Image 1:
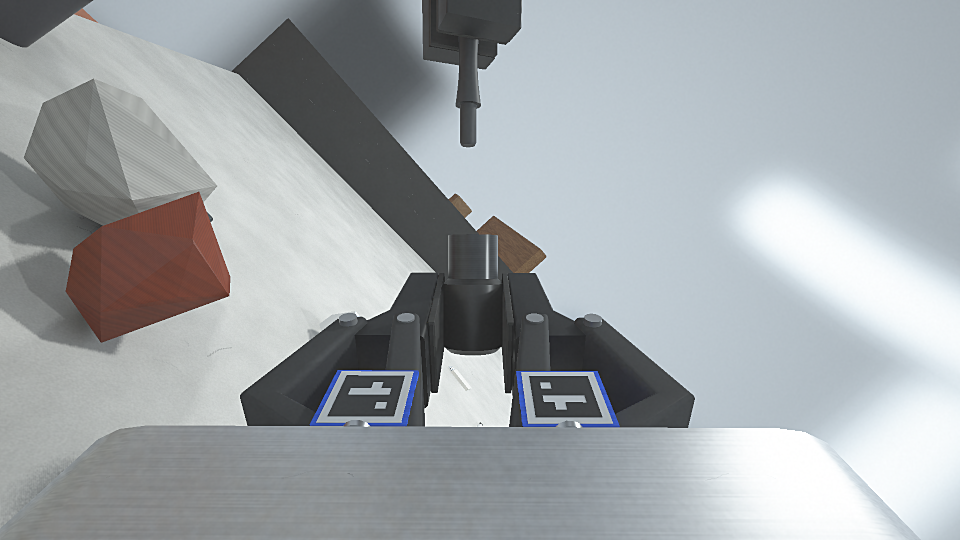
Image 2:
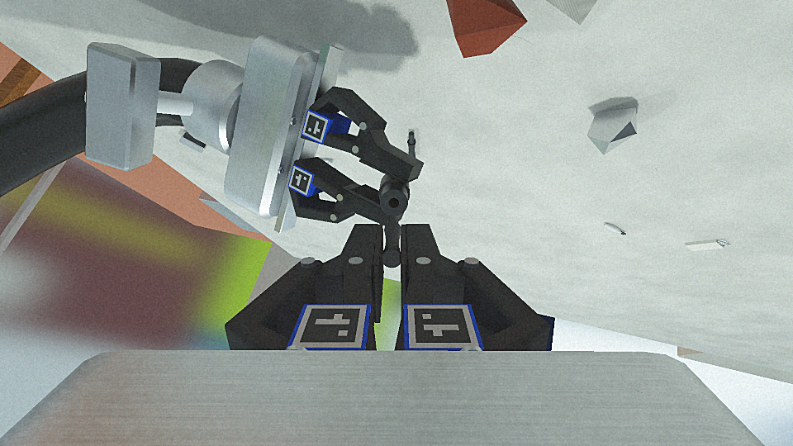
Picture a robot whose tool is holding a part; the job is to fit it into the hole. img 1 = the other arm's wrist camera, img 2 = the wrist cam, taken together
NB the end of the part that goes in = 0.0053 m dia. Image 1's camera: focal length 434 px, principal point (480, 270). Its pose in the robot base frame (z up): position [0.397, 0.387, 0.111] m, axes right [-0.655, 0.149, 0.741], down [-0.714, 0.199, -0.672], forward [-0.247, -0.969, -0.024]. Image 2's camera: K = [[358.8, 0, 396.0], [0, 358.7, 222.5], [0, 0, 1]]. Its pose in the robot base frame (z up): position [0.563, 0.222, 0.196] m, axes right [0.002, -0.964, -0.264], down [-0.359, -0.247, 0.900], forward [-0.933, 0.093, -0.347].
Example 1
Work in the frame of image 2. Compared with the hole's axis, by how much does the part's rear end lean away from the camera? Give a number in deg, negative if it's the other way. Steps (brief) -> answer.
Tip at (393, 219)
30 mm back along its center line: (392, 246)
If it were straight, that would be at (392, 246)
The difference has a component of 0.0 px toward the camera
At about 2.07 px/mm, that's 0.0 / 2.07 = 0.0 mm
Its rear end leans asin(0.0 / 30) = 0° that way
So: 0

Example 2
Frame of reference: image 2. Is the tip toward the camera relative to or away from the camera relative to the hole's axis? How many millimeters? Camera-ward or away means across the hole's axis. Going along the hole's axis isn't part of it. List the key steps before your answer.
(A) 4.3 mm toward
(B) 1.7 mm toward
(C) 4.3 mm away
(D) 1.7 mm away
Image 2: tip at (393, 219), hole at (393, 202)
Image 1: tip at (468, 145), hole at (473, 235)
Let g be the gap along the axis, d the offset away from image 2's camera, and s the offset to the right in image 2
s ≈ 0.0 mm
In image 2 it looks 8.4 mm out along the axis: 0.34 g + 0.94 d = 8.4
In image 1 it looks 29.4 mm out along the axis: 1.0 g - 0.02 d - 0.05 s = 29.4
Solving: g = 29.4 mm, d = -1.7 mm
So: B
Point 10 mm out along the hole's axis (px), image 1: (473, 205)
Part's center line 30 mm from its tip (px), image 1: (468, 52)
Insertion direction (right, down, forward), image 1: [0.00, 1.00, 0.02]
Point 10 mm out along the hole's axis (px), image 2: (393, 209)
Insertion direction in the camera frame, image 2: [0.01, -0.39, 0.92]
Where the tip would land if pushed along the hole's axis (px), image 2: (394, 200)
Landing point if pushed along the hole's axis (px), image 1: (467, 235)
